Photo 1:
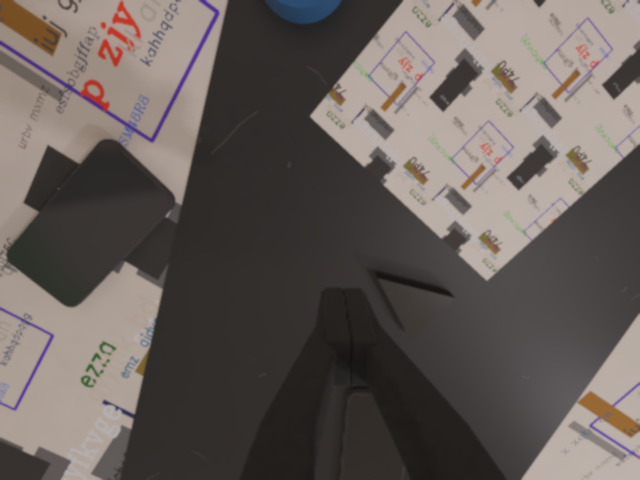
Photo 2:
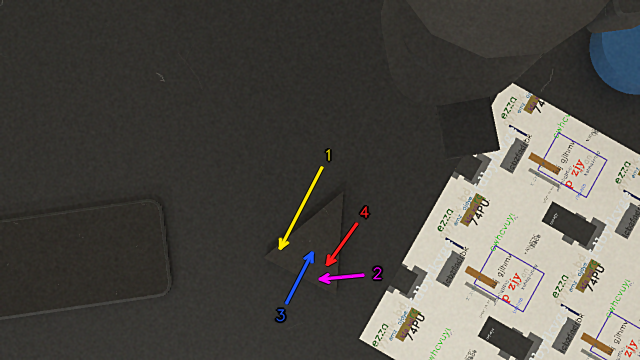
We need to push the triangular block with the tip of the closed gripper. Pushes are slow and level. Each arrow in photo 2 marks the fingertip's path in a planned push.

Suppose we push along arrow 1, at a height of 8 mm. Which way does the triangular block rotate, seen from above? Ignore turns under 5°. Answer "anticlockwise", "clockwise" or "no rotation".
anticlockwise
